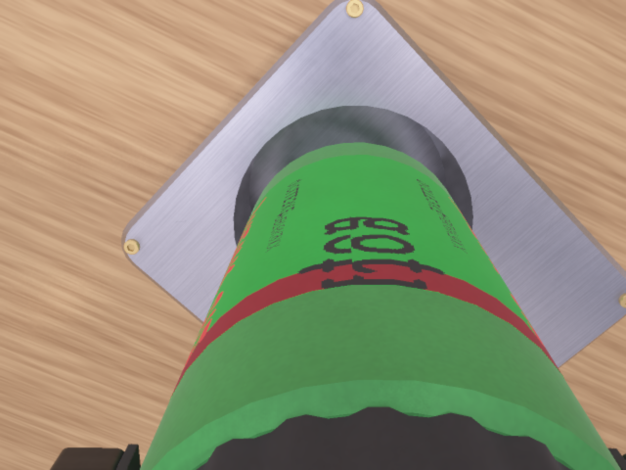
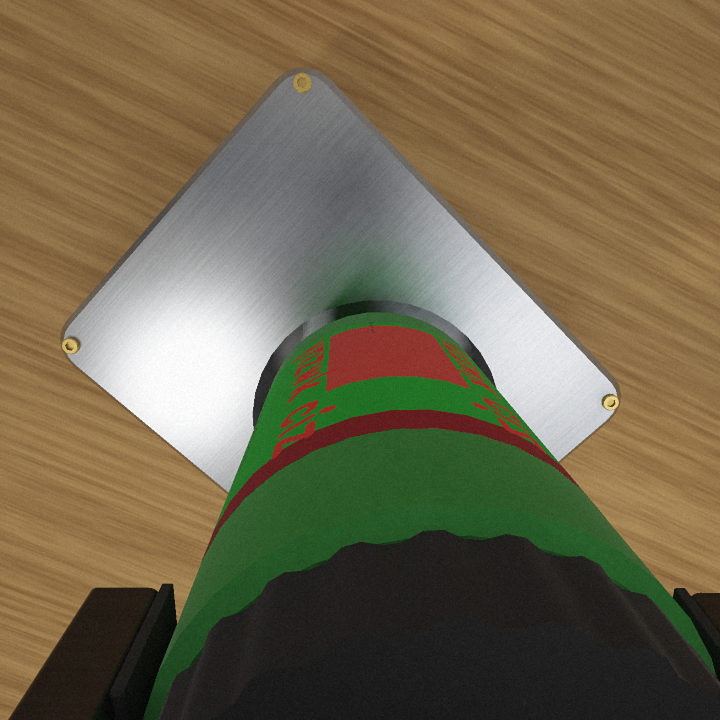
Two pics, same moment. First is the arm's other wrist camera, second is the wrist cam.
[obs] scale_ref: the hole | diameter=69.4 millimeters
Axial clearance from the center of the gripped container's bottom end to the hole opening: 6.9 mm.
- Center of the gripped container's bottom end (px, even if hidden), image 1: (353, 245)
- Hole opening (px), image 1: (352, 227)
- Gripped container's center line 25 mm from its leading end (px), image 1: (356, 284)
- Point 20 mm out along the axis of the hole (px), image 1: (356, 250)
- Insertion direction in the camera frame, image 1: [0.01, -0.31, 0.95]
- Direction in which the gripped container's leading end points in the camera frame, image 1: [0.04, -0.35, 0.94]
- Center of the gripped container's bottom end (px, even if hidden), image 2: (377, 420)
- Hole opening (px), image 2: (376, 422)
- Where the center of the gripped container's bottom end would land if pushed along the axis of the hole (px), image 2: (376, 410)
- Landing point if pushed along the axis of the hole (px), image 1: (352, 238)
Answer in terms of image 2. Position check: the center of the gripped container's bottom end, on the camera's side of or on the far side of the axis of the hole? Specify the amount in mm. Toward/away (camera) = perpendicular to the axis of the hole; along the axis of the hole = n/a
3.3 mm to the camera's side
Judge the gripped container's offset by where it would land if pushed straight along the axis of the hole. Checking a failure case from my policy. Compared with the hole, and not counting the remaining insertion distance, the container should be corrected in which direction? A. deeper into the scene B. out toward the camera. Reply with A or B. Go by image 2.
A
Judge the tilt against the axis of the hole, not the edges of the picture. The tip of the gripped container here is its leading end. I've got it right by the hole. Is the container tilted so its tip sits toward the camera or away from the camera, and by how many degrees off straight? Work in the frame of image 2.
Tip away from the camera, 2°
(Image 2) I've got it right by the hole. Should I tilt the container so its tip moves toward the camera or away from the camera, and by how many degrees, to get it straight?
Tip toward the camera, 2°
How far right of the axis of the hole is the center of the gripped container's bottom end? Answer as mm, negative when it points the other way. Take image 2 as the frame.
+0.3
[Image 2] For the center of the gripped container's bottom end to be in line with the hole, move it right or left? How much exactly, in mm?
0.3 mm left
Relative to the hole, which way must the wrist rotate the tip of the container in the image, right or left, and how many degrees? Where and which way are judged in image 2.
Right, 2 degrees
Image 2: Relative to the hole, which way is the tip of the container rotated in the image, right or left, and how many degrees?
Left, 2 degrees
